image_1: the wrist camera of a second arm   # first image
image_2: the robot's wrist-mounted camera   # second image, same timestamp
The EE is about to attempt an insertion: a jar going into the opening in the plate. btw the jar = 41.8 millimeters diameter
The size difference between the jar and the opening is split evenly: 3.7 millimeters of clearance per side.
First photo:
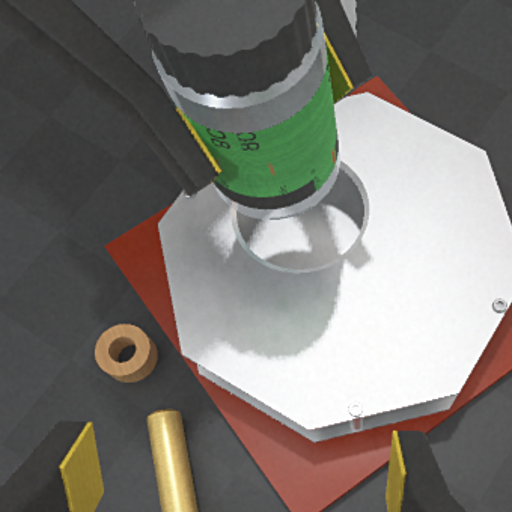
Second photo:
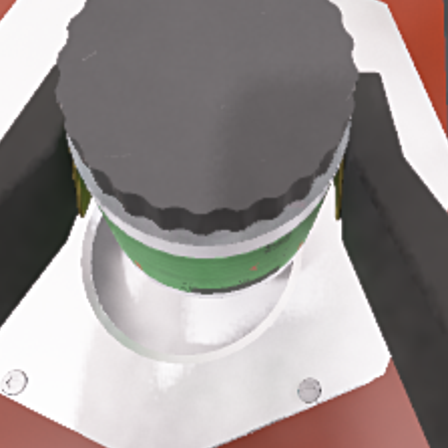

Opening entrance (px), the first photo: (300, 209)
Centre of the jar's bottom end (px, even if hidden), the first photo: (276, 165)
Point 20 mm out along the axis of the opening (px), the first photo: (294, 177)
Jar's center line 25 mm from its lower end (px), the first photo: (259, 110)
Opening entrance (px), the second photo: (194, 246)
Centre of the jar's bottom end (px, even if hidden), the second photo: (216, 195)
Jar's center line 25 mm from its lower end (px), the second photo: (215, 157)
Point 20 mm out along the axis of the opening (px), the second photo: (186, 226)
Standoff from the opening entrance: 35.9 mm
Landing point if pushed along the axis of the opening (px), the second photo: (224, 235)
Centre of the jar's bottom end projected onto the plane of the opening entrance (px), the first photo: (289, 225)

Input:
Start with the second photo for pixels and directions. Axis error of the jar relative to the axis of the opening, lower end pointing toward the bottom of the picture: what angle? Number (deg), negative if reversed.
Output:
-1

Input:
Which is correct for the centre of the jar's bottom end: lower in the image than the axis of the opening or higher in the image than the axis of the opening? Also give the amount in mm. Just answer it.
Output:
Higher, 2.9 mm

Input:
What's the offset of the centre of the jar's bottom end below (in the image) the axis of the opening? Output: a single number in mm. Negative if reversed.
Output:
-2.9

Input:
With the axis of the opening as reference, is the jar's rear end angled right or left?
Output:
Right

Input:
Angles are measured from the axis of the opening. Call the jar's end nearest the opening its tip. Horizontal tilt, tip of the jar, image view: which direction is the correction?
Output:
Right
